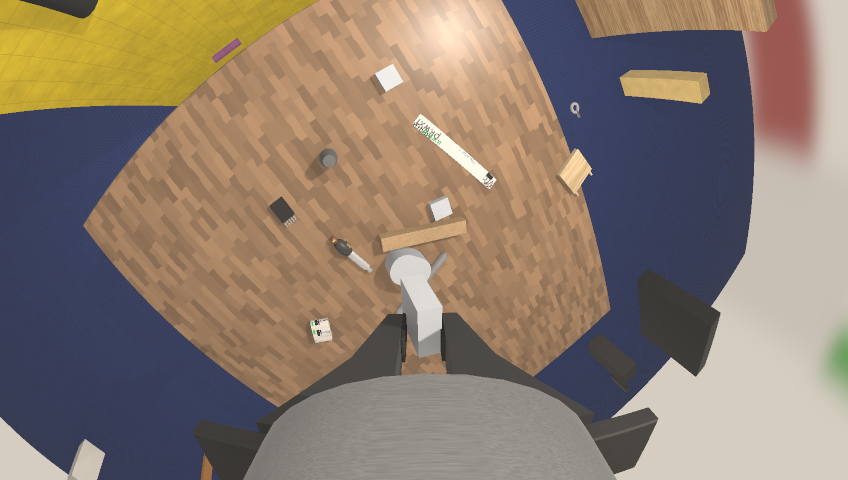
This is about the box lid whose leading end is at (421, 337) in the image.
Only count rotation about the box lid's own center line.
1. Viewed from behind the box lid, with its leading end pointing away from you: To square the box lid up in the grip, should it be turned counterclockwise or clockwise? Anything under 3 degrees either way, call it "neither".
Clockwise
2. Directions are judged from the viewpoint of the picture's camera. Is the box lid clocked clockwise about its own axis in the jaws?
No
